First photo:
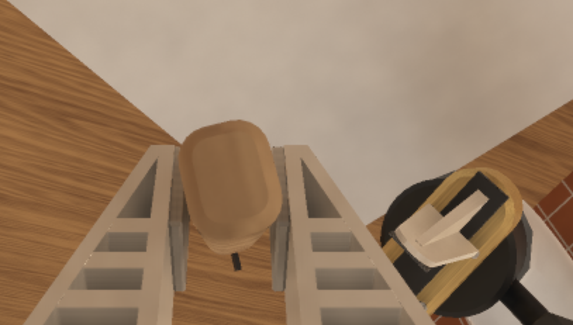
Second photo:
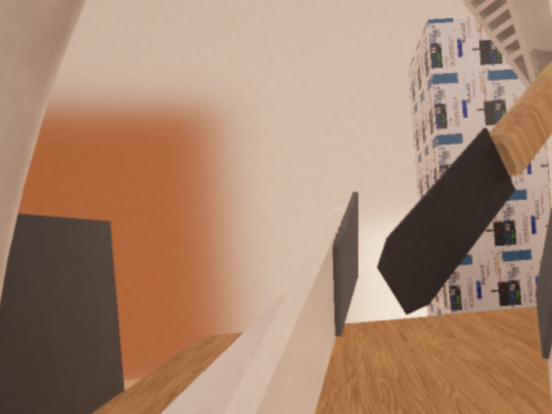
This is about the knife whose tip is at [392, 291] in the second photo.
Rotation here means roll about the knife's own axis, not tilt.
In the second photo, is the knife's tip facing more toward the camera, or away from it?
Toward
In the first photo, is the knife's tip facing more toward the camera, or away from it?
Away
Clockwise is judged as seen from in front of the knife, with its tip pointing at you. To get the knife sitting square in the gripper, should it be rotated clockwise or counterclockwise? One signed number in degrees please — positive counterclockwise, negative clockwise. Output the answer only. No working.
14
